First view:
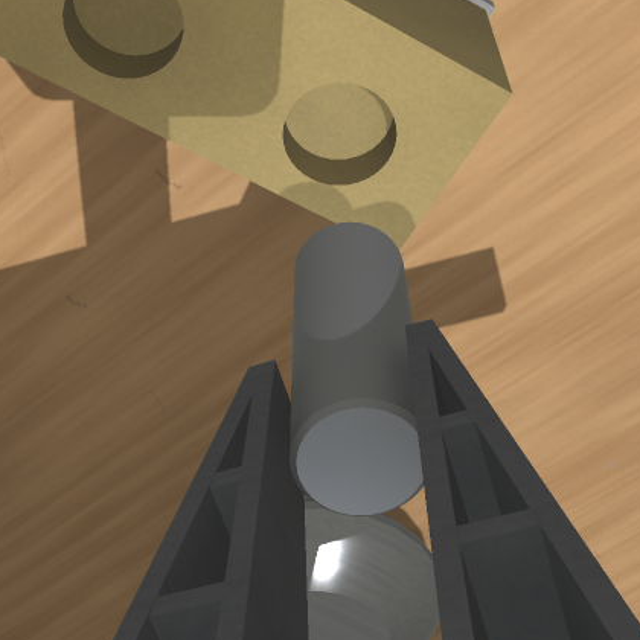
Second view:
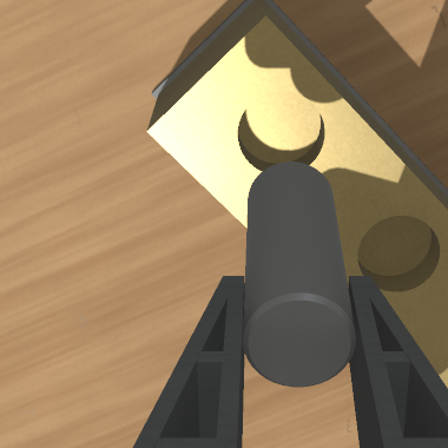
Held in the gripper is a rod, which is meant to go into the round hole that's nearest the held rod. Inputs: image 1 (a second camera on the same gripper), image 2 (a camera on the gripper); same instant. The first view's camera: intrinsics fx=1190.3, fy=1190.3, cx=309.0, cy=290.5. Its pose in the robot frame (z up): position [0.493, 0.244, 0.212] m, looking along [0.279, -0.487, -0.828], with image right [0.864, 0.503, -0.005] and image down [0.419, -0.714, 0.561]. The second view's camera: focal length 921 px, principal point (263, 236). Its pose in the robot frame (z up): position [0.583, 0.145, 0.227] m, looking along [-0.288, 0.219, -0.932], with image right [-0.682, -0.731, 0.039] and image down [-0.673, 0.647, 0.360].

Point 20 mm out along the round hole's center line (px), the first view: (341, 197)
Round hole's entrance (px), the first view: (339, 135)
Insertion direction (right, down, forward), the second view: [-0.04, -0.36, 0.93]
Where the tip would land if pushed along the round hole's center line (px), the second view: (277, 136)
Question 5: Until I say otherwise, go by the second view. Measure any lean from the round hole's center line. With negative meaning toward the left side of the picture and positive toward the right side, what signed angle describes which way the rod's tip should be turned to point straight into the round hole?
-3°
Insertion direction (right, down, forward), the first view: [0.01, -0.56, 0.83]
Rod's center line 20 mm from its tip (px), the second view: (294, 256)
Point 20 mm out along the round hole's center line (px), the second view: (287, 160)
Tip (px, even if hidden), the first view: (349, 269)
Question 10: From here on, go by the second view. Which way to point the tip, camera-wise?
Away from the camera.
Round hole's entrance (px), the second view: (281, 134)
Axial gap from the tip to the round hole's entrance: 0.041 m
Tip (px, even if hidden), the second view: (290, 199)
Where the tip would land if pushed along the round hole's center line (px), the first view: (343, 130)
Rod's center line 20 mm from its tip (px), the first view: (354, 345)
